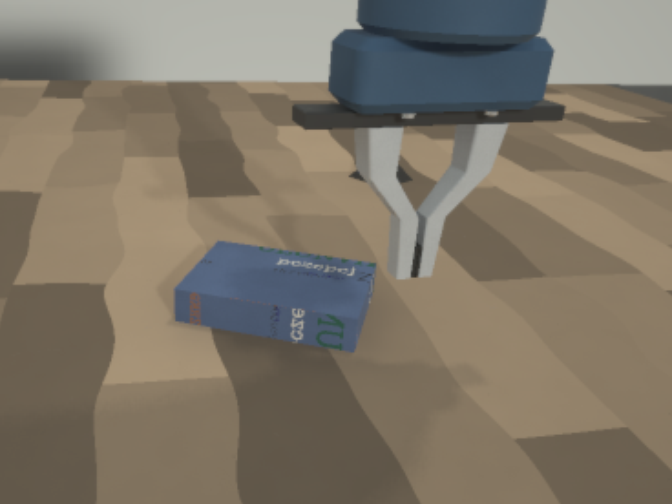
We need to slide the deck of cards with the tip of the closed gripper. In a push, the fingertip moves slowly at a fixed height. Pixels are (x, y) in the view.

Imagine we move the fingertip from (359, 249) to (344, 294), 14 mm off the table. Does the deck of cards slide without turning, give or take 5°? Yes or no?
No
